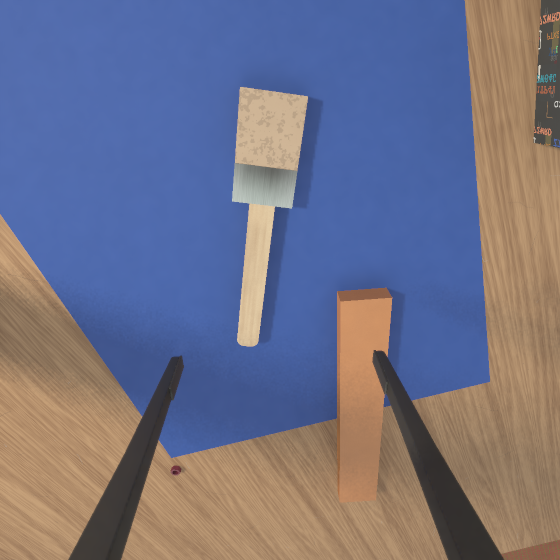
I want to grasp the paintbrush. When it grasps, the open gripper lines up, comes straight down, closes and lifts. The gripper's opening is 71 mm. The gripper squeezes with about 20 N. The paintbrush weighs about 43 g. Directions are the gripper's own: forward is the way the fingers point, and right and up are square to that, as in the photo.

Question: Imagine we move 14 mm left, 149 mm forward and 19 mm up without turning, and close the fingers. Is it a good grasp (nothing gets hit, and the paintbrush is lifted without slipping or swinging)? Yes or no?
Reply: Yes
